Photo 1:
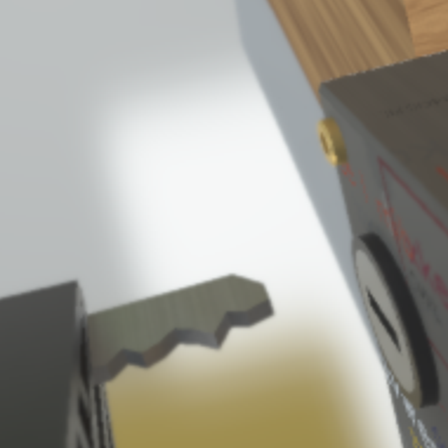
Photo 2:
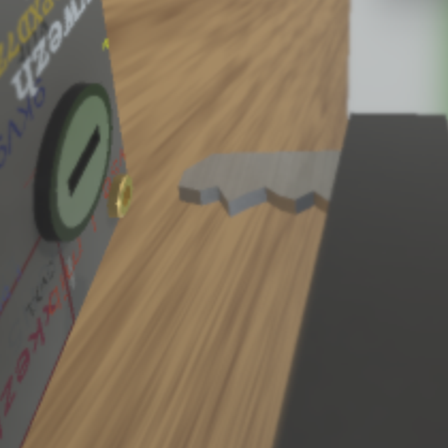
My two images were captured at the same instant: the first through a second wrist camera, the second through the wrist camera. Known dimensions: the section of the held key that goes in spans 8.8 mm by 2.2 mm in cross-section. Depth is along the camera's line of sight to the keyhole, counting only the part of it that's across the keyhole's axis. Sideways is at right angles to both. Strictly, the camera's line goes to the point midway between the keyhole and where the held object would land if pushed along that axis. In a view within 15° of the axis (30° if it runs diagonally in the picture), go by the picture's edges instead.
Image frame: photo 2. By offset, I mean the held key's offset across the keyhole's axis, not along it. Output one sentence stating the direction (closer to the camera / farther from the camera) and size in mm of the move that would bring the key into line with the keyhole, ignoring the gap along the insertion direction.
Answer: Move it 4.1 mm closer to the camera.
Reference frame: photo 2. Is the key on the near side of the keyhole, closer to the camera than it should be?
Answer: No
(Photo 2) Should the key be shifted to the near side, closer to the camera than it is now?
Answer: Yes
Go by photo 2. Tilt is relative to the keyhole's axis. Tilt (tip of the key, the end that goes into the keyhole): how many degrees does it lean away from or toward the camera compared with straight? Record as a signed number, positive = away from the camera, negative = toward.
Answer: 2.0°
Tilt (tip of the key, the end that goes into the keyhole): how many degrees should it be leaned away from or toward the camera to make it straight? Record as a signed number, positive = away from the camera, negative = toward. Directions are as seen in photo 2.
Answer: -2.0°
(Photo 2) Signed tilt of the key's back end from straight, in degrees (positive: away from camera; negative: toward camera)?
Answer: -2.0°
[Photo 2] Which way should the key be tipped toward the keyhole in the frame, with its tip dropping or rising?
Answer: rising
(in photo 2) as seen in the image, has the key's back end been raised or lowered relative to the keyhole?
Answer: it's been raised.
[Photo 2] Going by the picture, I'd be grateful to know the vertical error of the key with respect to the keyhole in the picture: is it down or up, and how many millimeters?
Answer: Down, 2.8 mm
